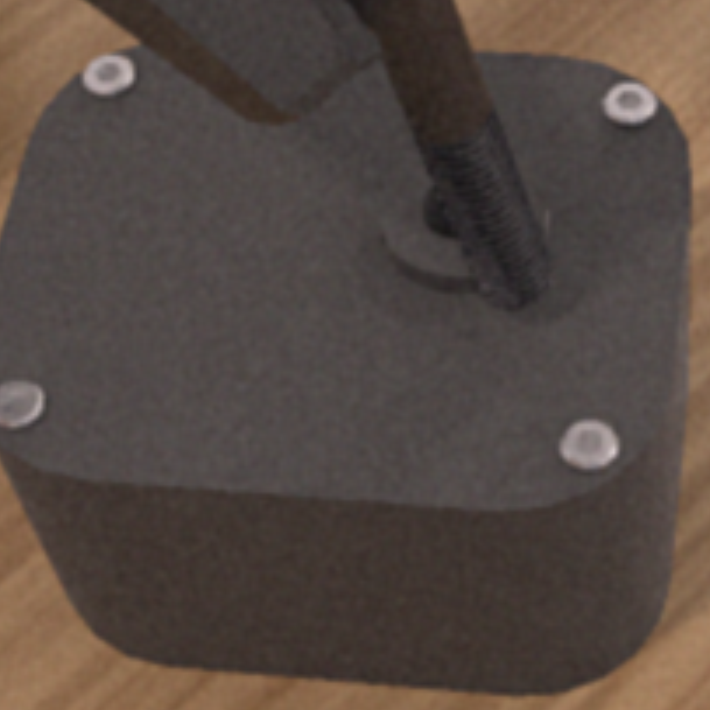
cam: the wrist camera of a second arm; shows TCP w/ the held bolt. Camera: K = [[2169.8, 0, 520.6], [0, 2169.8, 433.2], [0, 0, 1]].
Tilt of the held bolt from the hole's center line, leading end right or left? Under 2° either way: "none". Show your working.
Leading end at [516, 279]
20 mm back along its center line: [448, 107]
If it were straight, that would be at [499, 102]
The difference has a component of 51.6 px left
At about 15.07 px/mm, that's 51.6 / 15.07 = 3.4 mm
Its top leans asin(3.4 / 20) = 10° that way, so its leading end points right
Final answer: right
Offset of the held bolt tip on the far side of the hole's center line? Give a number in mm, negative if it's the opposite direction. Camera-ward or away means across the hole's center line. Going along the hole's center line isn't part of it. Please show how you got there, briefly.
Leading end at [516, 279], hole at [462, 207]
Gap along the axis ≈ 1.1 mm
Pushed straight in, it lands at [517, 288]
Its miss has a component of 87.2 px to the near side
Scale that way ≈ 10.61 px/mm
Offset = 87.2 / 10.61 = 8.2 mm
Final answer: -8.2
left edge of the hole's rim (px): [421, 211]
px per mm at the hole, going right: 13.1
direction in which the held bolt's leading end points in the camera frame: [0.23, 0.51, 0.83]
